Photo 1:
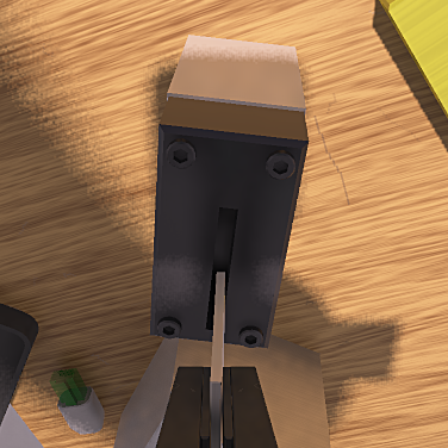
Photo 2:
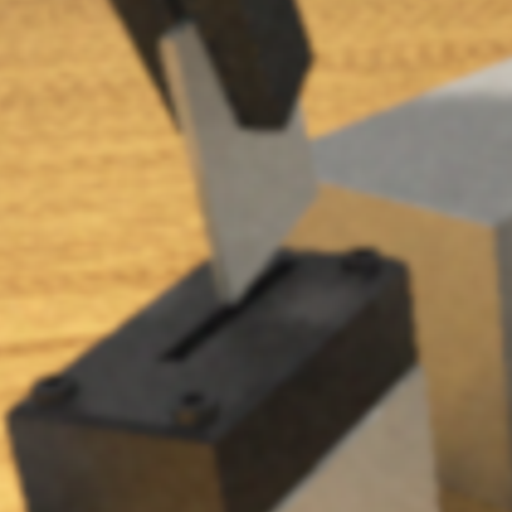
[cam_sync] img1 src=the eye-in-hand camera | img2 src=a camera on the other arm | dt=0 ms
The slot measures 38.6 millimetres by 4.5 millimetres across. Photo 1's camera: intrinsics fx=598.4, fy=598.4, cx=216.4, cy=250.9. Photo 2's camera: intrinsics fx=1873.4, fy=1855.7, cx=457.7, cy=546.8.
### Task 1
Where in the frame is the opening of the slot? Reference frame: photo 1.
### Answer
(220, 273)
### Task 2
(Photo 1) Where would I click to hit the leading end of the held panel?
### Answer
(220, 330)
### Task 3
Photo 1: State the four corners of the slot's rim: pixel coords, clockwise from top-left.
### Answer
(219, 207), (238, 209), (221, 331), (205, 329)
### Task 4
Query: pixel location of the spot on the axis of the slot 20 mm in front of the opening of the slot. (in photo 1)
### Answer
(216, 326)
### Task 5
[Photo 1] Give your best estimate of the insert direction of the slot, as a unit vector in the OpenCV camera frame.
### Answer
[0.06, -0.56, 0.82]
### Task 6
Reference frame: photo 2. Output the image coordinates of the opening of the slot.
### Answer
(233, 307)
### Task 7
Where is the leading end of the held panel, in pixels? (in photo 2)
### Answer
(272, 247)
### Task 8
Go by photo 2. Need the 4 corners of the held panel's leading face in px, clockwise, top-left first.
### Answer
(307, 195), (319, 195), (234, 303), (221, 303)
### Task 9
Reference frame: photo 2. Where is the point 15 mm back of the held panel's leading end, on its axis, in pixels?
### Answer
(254, 158)
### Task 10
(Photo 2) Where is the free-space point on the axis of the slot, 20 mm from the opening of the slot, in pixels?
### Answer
(214, 181)
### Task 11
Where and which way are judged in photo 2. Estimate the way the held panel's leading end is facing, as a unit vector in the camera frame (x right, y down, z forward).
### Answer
[0.13, 0.80, 0.58]
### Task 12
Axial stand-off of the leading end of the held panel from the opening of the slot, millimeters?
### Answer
3.1 mm
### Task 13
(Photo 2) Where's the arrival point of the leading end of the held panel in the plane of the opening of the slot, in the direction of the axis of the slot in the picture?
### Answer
(275, 265)
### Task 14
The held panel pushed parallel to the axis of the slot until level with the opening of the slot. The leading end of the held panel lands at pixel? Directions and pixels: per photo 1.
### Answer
(220, 322)
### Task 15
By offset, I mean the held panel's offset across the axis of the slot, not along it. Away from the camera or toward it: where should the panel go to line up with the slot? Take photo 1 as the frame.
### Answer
Toward it
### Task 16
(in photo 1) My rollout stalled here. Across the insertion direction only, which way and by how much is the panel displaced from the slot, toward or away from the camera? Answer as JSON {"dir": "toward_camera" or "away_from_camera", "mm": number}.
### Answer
{"dir": "away_from_camera", "mm": 16.4}
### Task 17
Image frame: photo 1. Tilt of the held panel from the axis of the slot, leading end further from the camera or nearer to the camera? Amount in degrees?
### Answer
Further, 5°
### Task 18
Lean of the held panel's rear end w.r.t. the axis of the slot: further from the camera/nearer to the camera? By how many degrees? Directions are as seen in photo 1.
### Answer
Nearer, 5°
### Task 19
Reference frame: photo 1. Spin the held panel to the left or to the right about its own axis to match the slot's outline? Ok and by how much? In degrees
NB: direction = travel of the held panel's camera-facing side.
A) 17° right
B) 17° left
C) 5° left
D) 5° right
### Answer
D
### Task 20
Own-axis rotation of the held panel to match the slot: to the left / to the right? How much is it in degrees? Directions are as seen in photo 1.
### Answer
Right, 5°
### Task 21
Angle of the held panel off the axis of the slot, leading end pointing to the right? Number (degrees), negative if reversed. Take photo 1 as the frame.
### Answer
-1
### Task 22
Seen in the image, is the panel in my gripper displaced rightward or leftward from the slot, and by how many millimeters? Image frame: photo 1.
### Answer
Rightward, 1.1 mm
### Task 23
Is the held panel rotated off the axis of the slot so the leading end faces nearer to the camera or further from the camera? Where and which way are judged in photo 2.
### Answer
Further
